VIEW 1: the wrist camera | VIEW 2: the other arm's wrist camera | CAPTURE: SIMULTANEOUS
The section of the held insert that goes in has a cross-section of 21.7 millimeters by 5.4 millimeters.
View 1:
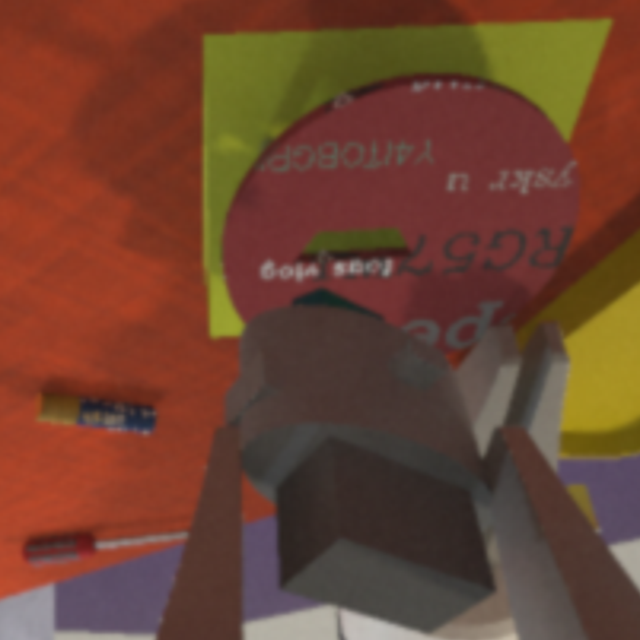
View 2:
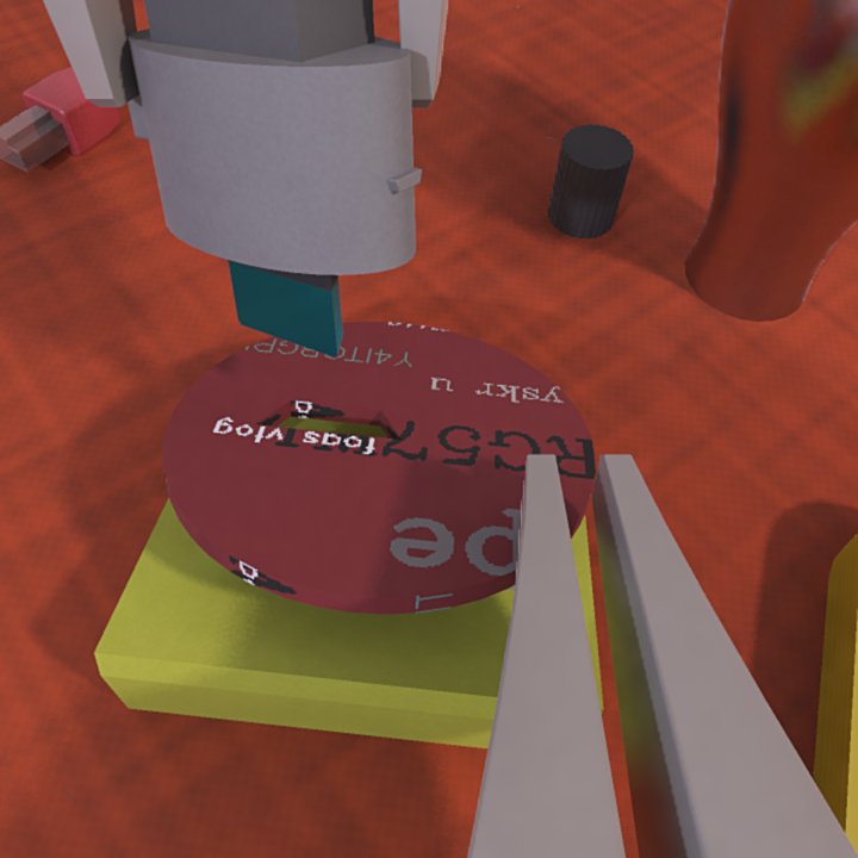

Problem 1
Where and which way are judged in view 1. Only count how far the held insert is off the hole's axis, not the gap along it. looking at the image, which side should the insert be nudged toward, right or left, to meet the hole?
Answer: right
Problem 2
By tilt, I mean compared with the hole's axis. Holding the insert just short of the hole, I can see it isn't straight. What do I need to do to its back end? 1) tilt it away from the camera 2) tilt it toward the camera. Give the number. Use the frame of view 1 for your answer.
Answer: 1
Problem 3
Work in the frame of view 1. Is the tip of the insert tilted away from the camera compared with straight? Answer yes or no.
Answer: yes
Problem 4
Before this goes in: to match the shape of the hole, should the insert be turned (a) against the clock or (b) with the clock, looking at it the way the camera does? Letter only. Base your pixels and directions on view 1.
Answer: a
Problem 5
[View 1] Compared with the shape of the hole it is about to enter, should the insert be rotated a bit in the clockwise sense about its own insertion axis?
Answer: No
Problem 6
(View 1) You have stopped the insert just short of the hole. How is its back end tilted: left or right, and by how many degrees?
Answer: Left, 4°
